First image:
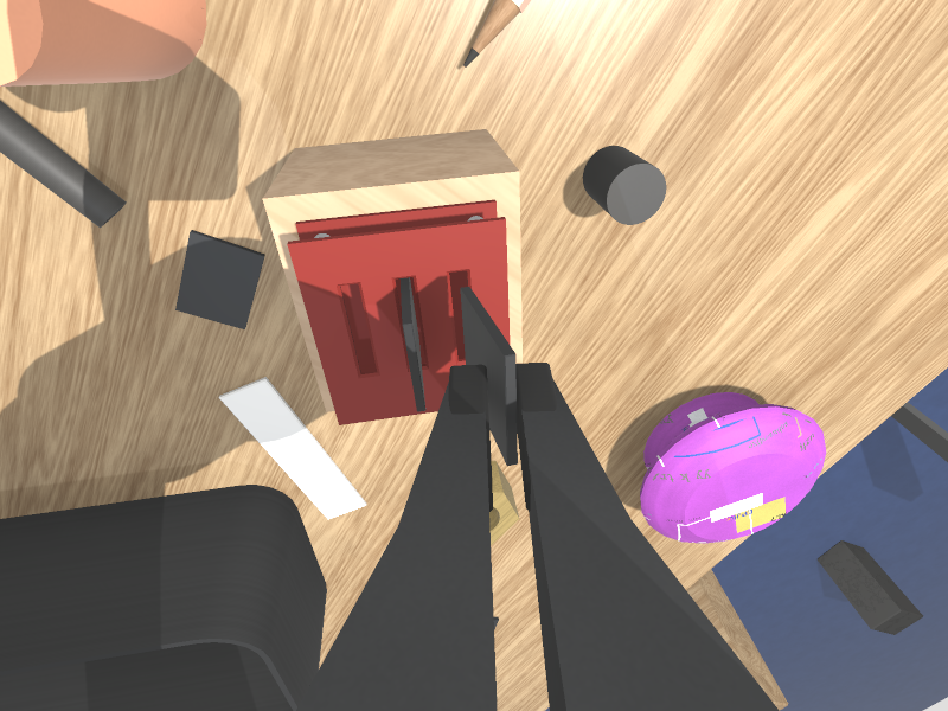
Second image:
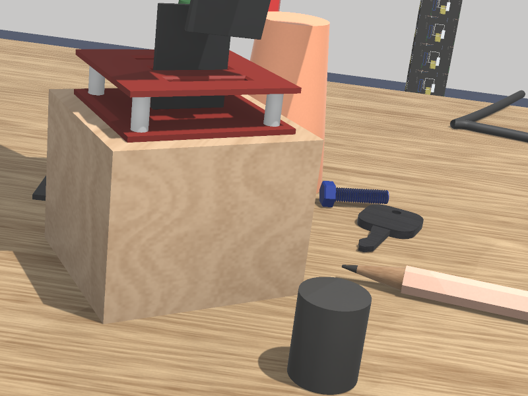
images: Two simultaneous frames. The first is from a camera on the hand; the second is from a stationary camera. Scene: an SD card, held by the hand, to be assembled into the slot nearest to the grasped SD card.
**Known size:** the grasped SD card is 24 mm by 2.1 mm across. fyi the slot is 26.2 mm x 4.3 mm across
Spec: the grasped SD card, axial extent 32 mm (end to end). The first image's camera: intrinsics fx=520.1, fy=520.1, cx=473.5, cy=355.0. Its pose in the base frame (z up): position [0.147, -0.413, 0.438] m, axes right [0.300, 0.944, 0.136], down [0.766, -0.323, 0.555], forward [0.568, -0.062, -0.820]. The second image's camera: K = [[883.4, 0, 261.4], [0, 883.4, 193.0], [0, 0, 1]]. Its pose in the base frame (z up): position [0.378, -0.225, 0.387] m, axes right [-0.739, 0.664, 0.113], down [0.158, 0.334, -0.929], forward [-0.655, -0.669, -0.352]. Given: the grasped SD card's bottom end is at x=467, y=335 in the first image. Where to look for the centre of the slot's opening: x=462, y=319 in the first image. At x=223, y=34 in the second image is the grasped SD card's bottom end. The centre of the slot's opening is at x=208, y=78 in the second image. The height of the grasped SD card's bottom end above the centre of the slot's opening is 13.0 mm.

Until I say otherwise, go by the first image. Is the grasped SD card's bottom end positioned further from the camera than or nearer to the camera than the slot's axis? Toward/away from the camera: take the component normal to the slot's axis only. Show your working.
The first image: leading end at x=467, y=335, slot at x=462, y=319
The second image: leading end at x=223, y=34, slot at x=208, y=78
Let g be the gap along the axis, d the offset away from the first image's camera, and s the offset to the right in the first image
s ≈ 0.3 mm
In the first image it looks 3.8 mm out along the axis: 0.51 g + 0.86 d = 3.8
In the second image it looks 13.0 mm out along the axis: 0.97 g - 0.13 d - 0.2 s = 13.0
Solving: g = 13.0 mm, d = -3.3 mm
So: nearer
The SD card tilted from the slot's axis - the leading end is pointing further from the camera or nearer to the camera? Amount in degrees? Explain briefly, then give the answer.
If it were straight, the SD card would be seen about 33° from end-on
It's seen about 30° from end-on
Its rear end leans 33 - 30 = 3° nearer to the camera, so its leading end points further from the camera
So: further, 3°
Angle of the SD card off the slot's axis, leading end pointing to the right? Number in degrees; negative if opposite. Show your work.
Leading end at x=467, y=335
30 mm back along its center line: x=508, y=407
If it were straight, that would be at x=488, y=421
The difference has a component of 21.9 px to the right
At about 5.52 px/mm, that's 21.9 / 5.52 = 4.0 mm
Its rear end leans asin(4.0 / 30) = 8° that way, so its leading end points to the left
So: -8
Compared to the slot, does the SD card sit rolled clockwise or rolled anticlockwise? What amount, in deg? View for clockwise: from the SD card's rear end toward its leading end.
clockwise, 2°
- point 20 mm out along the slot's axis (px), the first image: x=473, y=364
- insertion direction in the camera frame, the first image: [-0.14, -0.56, 0.82]
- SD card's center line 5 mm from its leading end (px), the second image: x=227, y=18
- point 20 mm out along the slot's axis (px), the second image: x=215, y=10
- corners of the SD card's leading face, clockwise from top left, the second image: x=184, y=29, x=257, y=37, x=260, y=40, x=186, y=32
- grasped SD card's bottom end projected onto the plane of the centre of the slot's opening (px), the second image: x=219, y=78
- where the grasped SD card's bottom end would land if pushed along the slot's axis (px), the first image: x=461, y=308
